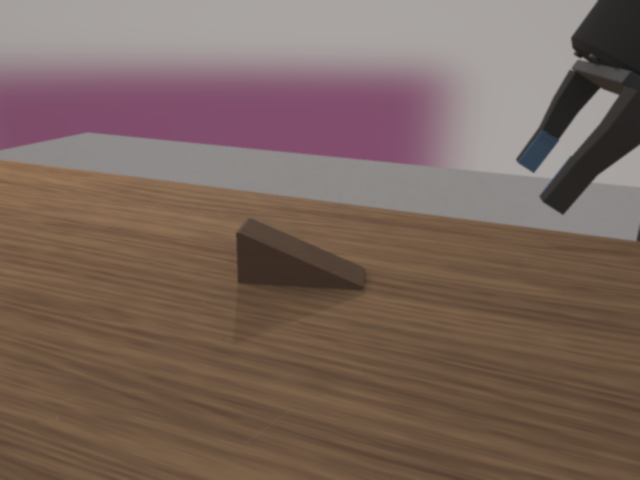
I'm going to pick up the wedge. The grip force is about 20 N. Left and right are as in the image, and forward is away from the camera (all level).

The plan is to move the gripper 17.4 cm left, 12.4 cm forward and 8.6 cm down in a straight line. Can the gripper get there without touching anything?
No
